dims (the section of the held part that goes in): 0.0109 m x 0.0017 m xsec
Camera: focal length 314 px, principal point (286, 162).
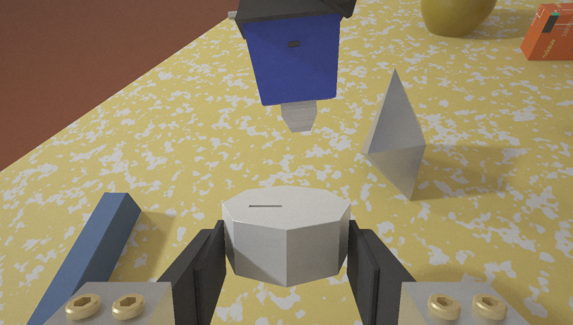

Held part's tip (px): (301, 131)
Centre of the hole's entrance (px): (265, 206)
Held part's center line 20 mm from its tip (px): (294, 65)
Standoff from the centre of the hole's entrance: 2.59 cm
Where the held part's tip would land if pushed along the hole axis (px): (300, 210)
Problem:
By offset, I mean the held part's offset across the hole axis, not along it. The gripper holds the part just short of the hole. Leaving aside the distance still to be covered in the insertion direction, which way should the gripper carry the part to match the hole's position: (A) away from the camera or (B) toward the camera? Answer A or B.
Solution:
A
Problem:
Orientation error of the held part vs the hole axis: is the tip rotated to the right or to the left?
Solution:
Right
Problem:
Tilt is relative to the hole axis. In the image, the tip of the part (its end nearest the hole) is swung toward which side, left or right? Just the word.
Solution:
right
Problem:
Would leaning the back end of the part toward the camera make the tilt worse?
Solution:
No
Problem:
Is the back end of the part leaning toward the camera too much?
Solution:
No
